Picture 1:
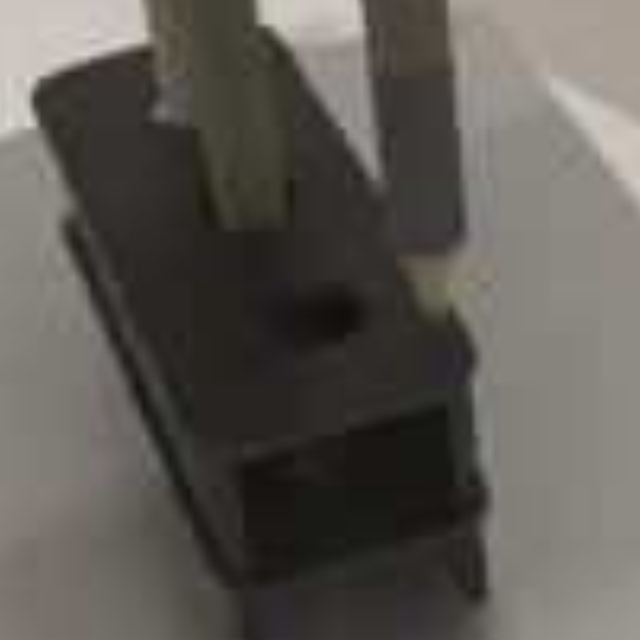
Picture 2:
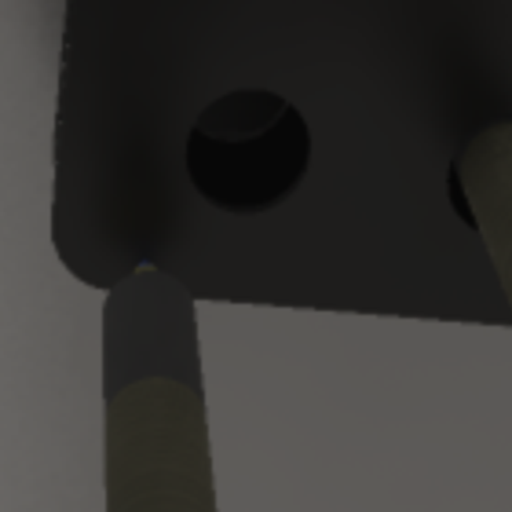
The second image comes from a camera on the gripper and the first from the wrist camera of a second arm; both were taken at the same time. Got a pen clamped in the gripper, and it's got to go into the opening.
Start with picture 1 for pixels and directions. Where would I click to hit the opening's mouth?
(315,315)

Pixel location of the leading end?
(436,325)

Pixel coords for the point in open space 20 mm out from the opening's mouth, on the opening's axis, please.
(296,181)

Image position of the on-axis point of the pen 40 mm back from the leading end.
(408,40)

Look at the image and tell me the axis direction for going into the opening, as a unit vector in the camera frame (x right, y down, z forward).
[0.09, 0.59, 0.80]

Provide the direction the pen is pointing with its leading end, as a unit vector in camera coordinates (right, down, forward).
[0.09, 0.59, 0.80]

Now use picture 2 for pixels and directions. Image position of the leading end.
(145,265)

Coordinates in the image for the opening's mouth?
(248,152)

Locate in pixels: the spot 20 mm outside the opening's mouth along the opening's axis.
(261,222)

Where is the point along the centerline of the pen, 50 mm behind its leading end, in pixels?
(159,481)

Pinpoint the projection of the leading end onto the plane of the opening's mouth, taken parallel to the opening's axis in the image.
(145,263)

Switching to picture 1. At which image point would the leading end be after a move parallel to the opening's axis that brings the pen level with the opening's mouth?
(437,328)

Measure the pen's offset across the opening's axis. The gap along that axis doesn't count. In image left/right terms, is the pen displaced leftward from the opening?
No

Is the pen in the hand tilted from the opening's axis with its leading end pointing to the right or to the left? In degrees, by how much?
0°

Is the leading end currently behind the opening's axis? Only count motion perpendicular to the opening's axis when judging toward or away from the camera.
no

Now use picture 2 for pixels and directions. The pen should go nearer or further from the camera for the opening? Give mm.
Nearer, 10 mm.

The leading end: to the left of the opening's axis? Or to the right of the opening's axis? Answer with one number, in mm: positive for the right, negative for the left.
-12

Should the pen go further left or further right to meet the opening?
right
